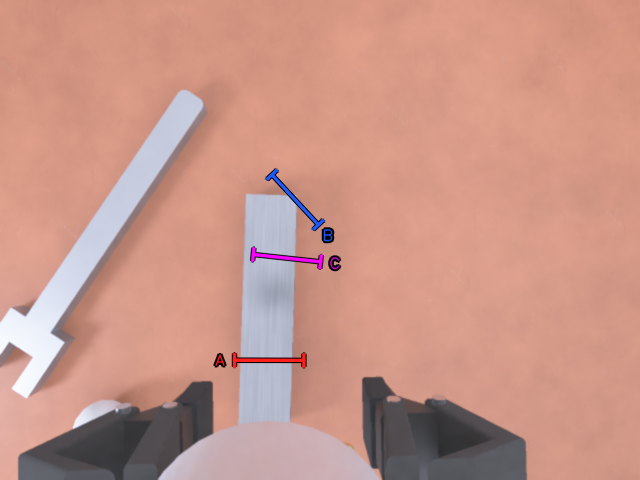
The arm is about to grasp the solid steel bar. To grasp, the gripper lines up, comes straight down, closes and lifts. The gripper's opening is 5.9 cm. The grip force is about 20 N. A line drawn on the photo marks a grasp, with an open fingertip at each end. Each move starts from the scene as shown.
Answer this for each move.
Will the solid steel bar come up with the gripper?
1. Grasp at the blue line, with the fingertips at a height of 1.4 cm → No
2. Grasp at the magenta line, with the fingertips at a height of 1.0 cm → No
